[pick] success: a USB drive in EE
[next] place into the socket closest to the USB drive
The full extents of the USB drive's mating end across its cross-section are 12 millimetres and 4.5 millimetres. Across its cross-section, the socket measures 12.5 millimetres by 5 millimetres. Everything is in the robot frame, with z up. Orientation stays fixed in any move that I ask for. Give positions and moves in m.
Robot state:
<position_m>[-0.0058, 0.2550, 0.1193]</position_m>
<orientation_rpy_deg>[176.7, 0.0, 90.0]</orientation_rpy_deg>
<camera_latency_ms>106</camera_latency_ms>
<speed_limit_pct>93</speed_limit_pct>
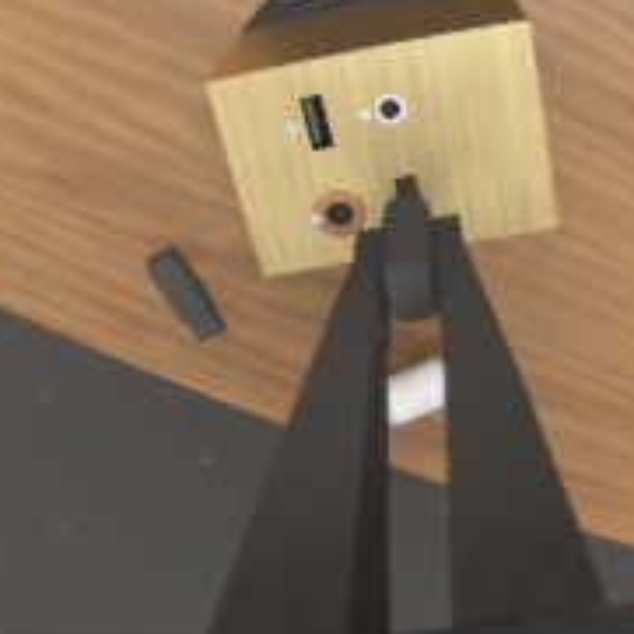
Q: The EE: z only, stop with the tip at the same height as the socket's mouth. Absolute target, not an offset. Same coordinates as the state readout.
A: [-0.0058, 0.2550, 0.1191]
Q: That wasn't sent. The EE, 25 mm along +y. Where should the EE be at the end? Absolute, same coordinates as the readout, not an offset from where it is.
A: [-0.0058, 0.2800, 0.1193]
